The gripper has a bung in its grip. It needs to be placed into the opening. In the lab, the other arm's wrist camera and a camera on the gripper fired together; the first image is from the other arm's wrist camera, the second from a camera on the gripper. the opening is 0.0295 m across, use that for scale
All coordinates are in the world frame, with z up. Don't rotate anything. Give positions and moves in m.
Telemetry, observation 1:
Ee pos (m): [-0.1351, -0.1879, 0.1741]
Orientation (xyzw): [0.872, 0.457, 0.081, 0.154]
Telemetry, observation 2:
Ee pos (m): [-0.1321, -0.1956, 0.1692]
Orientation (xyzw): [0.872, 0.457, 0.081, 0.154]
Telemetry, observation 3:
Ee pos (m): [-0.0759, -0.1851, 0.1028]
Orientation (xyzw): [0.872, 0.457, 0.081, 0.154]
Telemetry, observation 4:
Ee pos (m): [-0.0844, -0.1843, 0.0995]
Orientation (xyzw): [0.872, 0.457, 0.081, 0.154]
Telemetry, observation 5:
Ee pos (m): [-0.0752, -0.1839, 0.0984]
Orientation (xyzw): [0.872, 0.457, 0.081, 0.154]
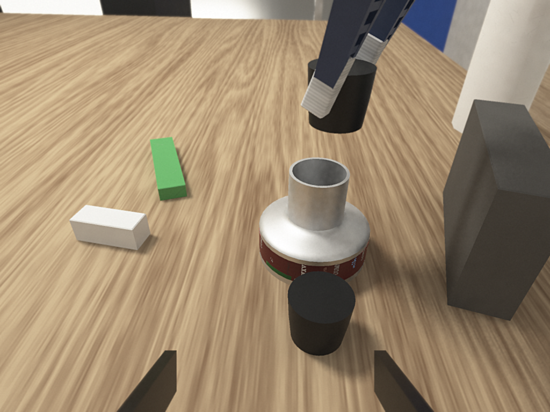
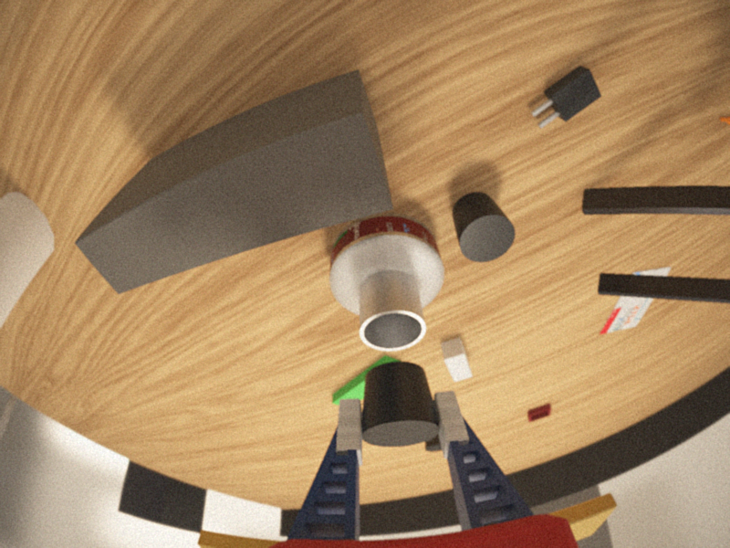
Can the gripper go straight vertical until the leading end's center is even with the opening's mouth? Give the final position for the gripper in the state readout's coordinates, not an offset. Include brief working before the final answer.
Now at [-0.0752, -0.1839, 0.0984]
Move by [0.0000, 0.0000, -0.0288]
x: -0.0752 + 0.0000 = -0.0752
y: -0.1839 + 0.0000 = -0.1839
z: 0.0984 - 0.0288 = 0.0696
Answer: [-0.0752, -0.1839, 0.0696]
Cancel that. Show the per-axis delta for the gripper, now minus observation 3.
[0.0007, 0.0012, -0.0044]
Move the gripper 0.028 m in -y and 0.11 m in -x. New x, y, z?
[-0.1852, -0.2119, 0.0984]
